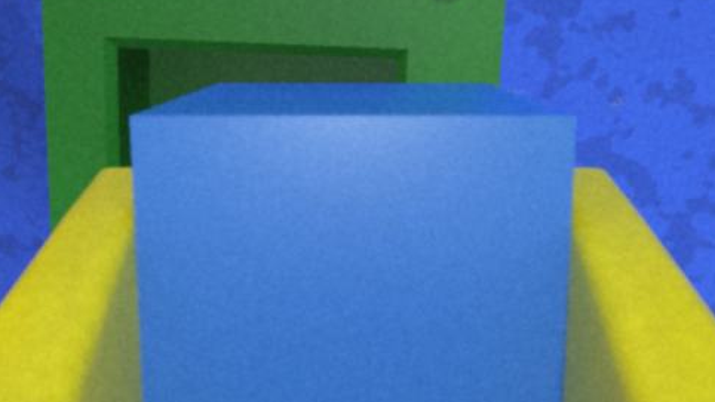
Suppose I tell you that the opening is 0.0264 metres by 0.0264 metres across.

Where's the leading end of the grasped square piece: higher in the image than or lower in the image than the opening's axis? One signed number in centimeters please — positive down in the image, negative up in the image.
0.04
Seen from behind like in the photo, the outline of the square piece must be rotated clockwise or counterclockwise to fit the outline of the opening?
clockwise
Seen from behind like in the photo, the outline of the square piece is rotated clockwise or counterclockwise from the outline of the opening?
counterclockwise
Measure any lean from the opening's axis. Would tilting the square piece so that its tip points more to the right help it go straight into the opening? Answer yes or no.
yes
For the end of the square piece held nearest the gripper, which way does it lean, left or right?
right
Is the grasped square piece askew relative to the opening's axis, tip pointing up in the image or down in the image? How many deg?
2° down
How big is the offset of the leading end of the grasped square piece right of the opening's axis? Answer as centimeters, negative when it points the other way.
1.02
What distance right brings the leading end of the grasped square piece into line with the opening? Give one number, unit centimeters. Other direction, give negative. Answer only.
-1.02
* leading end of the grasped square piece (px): x=353, y=216
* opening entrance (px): x=252, y=194
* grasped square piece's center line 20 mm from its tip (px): x=353, y=262
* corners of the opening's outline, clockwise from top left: x=114, y=48, x=396, y=59, x=383, y=332, x=120, y=317
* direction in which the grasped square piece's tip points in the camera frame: [0.00, -0.23, 0.97]
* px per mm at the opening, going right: 10.3
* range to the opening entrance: 10.6 cm
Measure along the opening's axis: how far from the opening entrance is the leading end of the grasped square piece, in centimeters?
Hard to tell from nearly end-on: roughly 0.30 to 1.50 cm. A side view would settle it.
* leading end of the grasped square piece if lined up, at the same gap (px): x=238, y=210
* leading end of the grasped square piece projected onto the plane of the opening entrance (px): x=358, y=199
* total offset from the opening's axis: 1.02 cm
